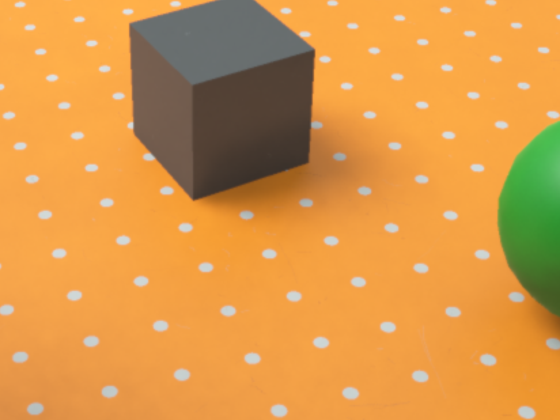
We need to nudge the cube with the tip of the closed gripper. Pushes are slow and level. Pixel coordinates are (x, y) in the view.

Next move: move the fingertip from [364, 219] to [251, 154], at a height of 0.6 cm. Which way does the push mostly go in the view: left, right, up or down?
left

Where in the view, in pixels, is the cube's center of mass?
[219, 93]

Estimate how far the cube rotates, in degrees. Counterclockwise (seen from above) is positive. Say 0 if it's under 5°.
0
